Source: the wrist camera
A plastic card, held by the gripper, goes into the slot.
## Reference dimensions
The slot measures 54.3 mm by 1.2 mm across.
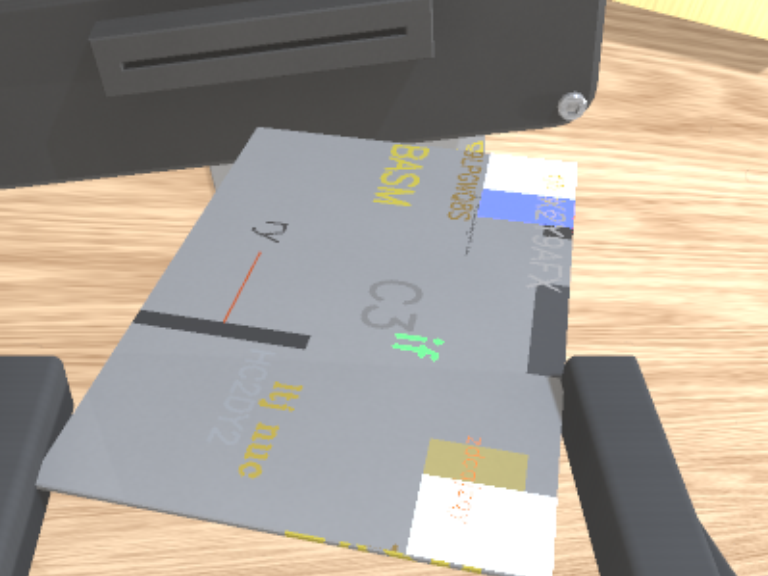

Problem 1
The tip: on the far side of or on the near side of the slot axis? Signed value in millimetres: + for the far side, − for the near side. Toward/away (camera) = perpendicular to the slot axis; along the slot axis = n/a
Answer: 5
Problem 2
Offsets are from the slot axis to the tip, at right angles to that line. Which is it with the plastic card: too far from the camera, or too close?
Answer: Too far from the camera, 5 mm.
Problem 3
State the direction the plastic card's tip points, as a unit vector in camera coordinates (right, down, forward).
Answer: [0.24, -0.67, 0.70]
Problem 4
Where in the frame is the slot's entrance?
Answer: (261, 49)
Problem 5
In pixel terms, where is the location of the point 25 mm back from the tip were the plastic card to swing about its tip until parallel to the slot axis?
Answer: (424, 227)
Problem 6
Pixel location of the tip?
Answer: (412, 146)
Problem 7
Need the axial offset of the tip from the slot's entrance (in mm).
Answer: 31
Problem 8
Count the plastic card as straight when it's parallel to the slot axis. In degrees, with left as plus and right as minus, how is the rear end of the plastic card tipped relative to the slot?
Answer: +13°
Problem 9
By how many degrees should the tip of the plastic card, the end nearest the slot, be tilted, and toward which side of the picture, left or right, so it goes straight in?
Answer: 13° to the left
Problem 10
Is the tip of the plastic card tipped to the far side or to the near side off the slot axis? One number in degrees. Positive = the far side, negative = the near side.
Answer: 1
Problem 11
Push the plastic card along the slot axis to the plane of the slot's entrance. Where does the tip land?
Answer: (401, 70)
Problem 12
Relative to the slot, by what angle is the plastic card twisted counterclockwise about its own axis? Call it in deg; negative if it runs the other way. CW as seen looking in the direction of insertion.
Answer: -7
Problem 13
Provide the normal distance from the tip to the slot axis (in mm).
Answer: 27
